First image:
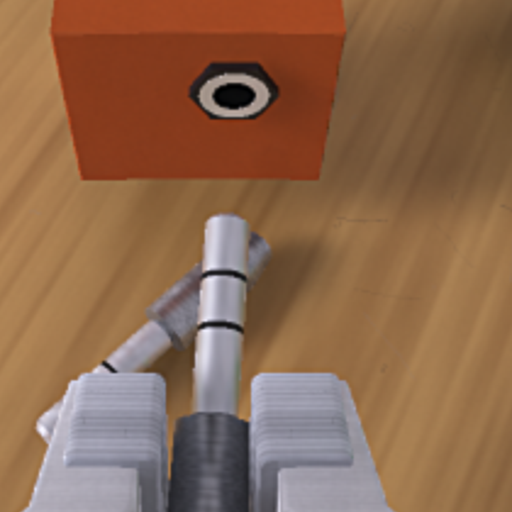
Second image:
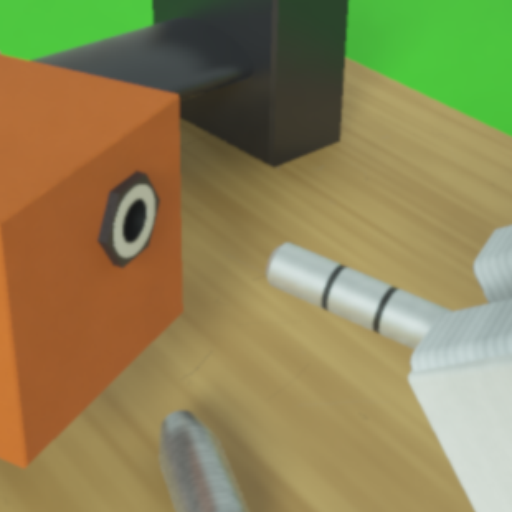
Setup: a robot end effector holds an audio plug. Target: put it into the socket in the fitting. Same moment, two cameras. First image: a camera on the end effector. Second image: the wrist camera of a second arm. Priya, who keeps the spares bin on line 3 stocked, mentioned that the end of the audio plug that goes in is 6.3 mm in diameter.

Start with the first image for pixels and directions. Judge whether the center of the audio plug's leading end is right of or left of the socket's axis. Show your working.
Tip at (228, 219), socket at (234, 96)
Gap along the axis ≈ 23.4 mm
Pushed straight in, it lands at (226, 92)
Its miss has a component of 7.4 px left
Scale that way ≈ 6.37 px/mm
Offset = 7.4 / 6.37 = 1.2 mm
Answer: Left
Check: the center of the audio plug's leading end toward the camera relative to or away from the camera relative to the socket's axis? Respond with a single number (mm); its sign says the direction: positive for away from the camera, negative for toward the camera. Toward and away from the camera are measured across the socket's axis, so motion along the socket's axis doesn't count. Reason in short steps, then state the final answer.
The first image: tip at (228, 219), socket at (234, 96)
The second image: tip at (274, 261), socket at (134, 221)
Let g be the gap along the axis, d the offset away from the first image's camera, and s the offset to the right in the first image
s ≈ -1.2 mm
In the first image it looks 17.7 mm out along the axis: 0.78 g + 0.62 d = 17.7
In the second image it looks 0.0 mm across the axis (down is positive): 0.8 d - 0.6 s = 0.0
Solving: g = 23.4 mm, d = -0.9 mm
Answer: -0.9
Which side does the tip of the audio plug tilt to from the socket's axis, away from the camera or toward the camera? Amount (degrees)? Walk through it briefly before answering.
Tip at (228, 219)
30 mm back along its center line: (214, 424)
If it were straight, that would be at (230, 419)
The difference has a component of 6.5 px away from the camera
At about 2.4 px/mm, that's 6.5 / 2.4 = 2.7 mm
Its rear end leans asin(2.7 / 30) = 5° that way, so its tip points toward the camera
Answer: Toward, 5 degrees
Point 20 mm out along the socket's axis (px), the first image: (236, 203)
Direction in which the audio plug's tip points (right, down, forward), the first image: [0.07, -0.94, 0.33]
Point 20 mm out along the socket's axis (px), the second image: (256, 256)
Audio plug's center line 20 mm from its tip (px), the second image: (408, 319)
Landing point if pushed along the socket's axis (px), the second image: (130, 219)
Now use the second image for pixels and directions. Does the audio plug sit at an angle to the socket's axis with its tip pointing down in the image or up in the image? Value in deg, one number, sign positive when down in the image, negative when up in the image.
-7
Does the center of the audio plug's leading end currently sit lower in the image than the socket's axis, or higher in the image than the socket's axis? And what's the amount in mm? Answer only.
0.0 mm
